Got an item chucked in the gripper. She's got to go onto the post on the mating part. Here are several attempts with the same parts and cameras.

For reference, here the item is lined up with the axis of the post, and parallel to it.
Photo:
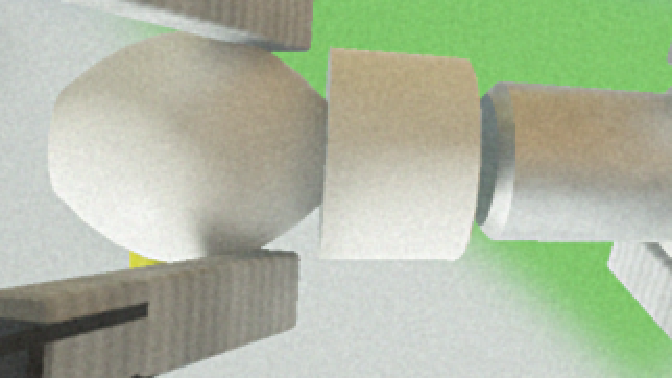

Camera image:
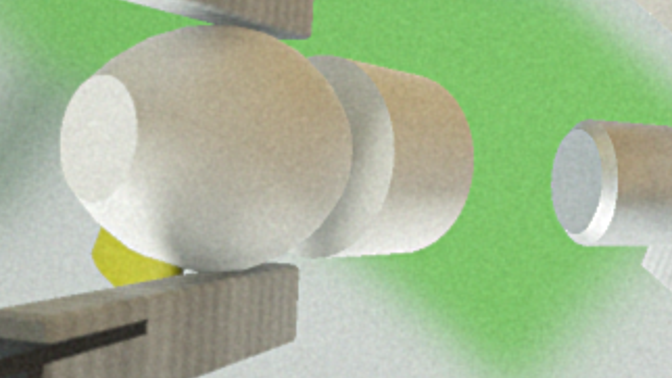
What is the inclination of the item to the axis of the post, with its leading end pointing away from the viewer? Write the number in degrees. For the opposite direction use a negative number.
34
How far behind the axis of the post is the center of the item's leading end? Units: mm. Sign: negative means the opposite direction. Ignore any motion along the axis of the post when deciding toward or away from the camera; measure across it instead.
-2.3

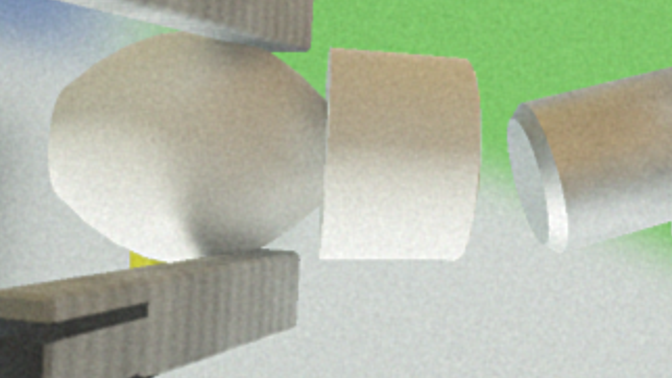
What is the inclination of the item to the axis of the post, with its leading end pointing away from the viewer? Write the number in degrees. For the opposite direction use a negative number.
4
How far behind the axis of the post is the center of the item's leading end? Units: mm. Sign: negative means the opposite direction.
-1.4

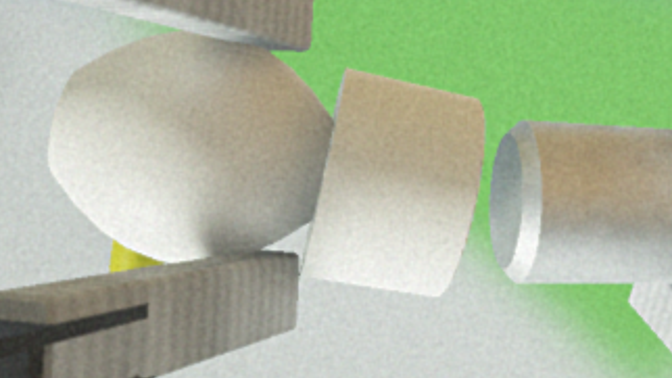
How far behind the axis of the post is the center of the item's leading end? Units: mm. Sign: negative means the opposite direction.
3.5

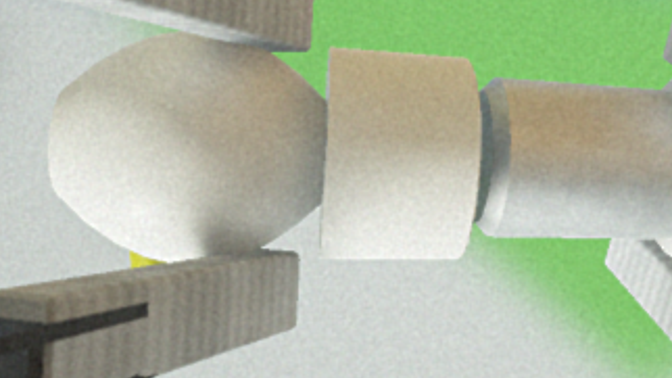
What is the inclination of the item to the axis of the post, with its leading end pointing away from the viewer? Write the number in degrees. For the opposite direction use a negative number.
0
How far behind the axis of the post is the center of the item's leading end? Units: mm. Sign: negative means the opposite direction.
-0.3

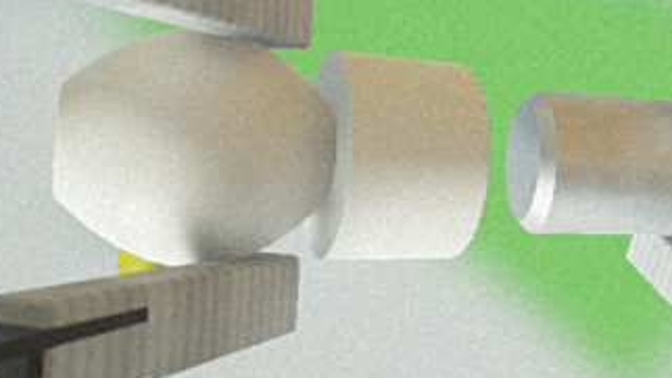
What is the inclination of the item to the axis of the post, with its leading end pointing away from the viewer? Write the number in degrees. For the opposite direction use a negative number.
10
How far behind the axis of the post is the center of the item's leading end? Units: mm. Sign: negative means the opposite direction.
-6.2
